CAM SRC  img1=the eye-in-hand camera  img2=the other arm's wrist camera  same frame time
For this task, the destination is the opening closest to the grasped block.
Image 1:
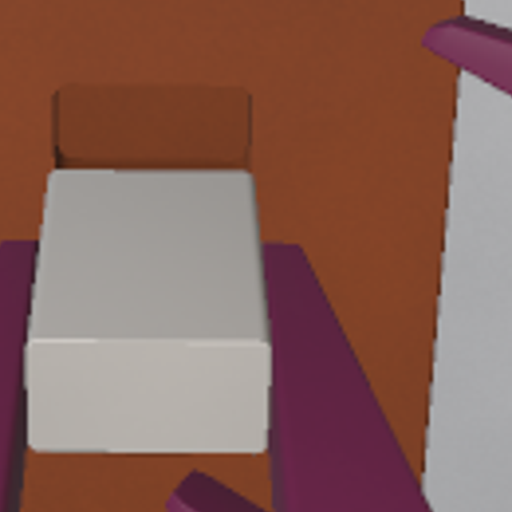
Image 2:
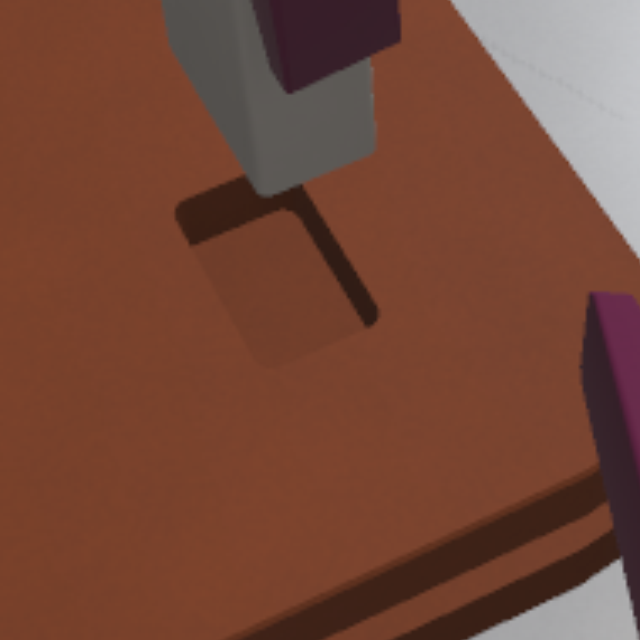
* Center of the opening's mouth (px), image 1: (152, 137)
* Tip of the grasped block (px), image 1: (151, 220)
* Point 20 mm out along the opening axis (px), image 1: (151, 227)
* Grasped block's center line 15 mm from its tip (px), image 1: (150, 302)
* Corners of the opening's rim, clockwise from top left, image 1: (53, 83), (253, 86), (249, 190), (54, 187)
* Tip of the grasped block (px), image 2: (270, 94)
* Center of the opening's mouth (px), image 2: (274, 261)
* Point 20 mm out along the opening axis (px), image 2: (254, 115)
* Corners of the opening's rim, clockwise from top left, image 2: (168, 206), (285, 157), (386, 320), (262, 374)
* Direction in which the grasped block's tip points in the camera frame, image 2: [0.06, 0.60, 0.80]
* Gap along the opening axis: 21.6 mm
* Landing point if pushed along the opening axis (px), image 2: (290, 254)
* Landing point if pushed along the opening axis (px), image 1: (152, 123)

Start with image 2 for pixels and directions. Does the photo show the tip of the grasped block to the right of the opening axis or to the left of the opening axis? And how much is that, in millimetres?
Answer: 1.4 mm right
